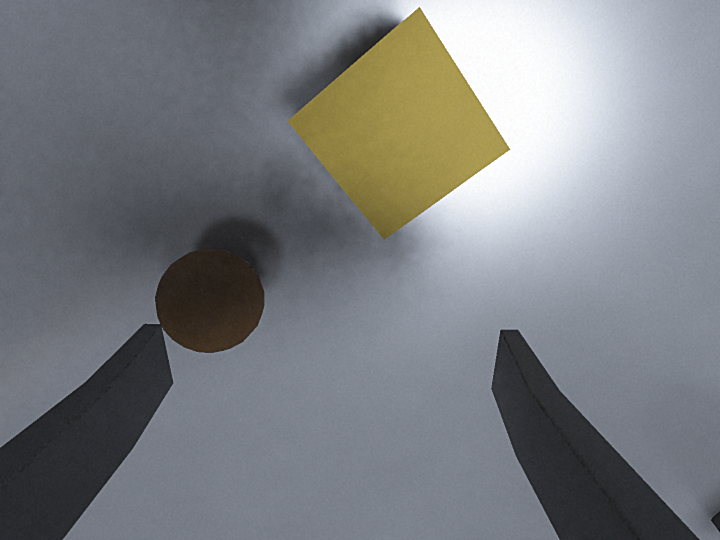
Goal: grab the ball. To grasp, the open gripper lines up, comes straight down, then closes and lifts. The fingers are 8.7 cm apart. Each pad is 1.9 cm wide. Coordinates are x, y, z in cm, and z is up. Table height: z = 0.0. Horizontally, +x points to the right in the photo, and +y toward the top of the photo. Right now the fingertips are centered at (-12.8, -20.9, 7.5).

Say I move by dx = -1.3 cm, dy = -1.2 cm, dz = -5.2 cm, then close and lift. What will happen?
A finger hits the ball on the way in.

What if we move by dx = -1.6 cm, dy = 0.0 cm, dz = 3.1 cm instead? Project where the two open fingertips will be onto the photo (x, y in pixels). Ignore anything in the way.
(30, 443) and (455, 452)

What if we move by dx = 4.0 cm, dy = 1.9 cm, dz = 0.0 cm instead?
(313, 294) and (669, 299)

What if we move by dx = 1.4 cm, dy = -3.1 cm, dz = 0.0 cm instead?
(231, 442) and (528, 449)

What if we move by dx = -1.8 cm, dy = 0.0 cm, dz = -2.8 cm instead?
(147, 303) and (417, 307)

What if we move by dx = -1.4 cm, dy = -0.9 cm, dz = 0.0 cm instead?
(121, 380) and (438, 386)

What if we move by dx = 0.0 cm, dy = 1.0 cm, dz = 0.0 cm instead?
(160, 323) and (500, 328)
